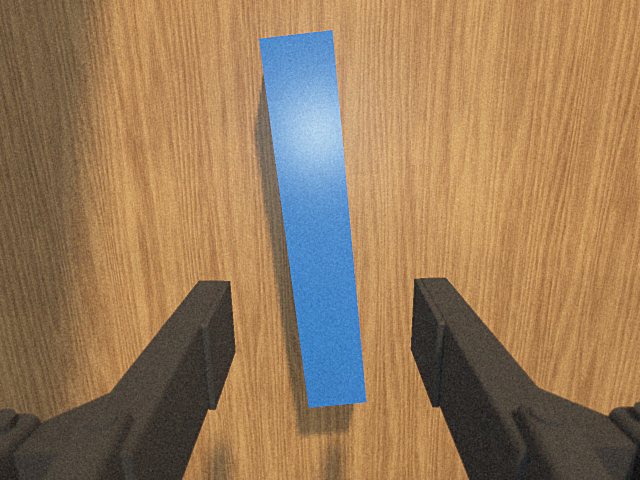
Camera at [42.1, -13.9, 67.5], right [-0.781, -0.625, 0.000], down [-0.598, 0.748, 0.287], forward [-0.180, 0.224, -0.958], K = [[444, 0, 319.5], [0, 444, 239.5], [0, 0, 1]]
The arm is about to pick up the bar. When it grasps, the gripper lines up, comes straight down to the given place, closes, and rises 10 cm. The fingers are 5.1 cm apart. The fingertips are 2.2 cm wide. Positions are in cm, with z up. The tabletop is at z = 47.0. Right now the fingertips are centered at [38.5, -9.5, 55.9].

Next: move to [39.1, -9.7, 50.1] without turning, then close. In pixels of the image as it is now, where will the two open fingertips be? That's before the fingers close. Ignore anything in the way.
[249, 239] and [374, 237]

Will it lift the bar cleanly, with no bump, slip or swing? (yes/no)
no

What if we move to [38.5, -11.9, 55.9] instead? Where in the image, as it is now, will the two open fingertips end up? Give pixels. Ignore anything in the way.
[284, 254] and [470, 252]

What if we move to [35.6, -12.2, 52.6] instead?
[361, 266] and [505, 264]

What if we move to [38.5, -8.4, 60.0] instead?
[163, 446] and [413, 443]

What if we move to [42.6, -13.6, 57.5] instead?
[172, 105] and [411, 102]
